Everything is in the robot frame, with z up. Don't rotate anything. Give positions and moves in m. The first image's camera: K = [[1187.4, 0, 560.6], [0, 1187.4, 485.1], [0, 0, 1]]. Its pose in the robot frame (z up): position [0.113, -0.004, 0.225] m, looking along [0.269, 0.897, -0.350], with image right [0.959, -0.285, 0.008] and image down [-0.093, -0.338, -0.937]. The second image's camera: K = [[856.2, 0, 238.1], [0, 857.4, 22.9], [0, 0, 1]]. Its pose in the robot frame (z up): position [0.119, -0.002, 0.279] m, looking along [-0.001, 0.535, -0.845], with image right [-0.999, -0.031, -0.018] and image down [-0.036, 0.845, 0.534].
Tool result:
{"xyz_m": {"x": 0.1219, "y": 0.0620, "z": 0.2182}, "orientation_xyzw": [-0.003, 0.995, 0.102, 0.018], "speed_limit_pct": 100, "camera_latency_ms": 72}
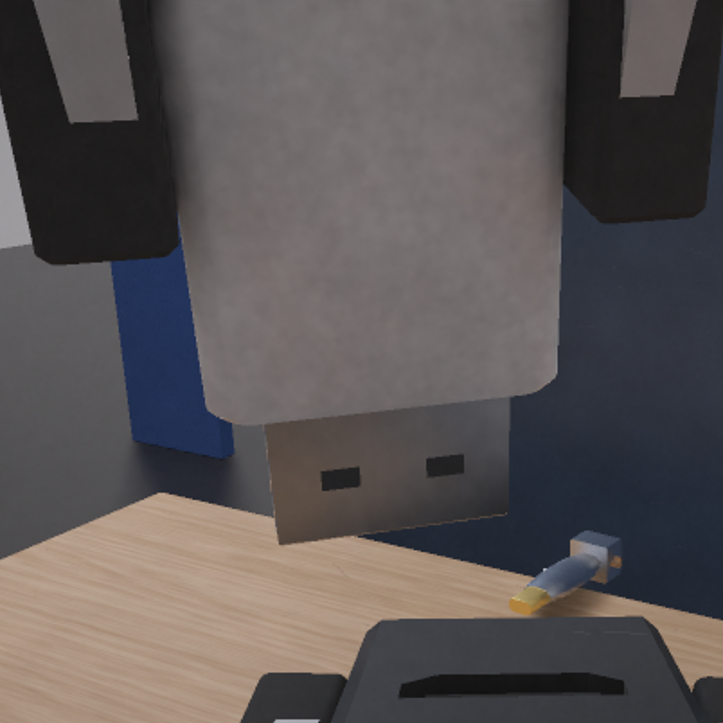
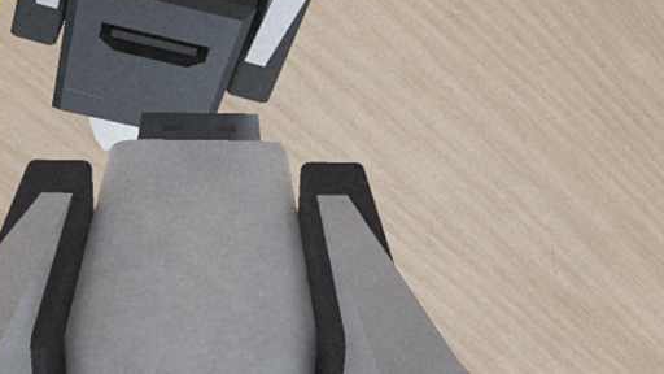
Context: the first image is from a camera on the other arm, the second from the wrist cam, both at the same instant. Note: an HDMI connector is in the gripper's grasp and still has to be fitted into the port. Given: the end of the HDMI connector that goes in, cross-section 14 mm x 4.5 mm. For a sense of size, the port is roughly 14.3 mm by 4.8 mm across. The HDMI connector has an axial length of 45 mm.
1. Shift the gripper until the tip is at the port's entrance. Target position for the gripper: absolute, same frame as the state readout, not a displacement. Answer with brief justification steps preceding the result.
Now at {"x": 0.1219, "y": 0.0620, "z": 0.2182}
Move by {"x": 0.0067, "y": -0.0043, "z": -0.0109}
x: 0.1219 + 0.0067 = 0.1286
y: 0.0620 - 0.0043 = 0.0577
z: 0.2182 - 0.0109 = 0.2073
Final answer: {"x": 0.1286, "y": 0.0577, "z": 0.2073}

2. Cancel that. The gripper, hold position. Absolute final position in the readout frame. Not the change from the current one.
{"x": 0.1219, "y": 0.0620, "z": 0.2182}
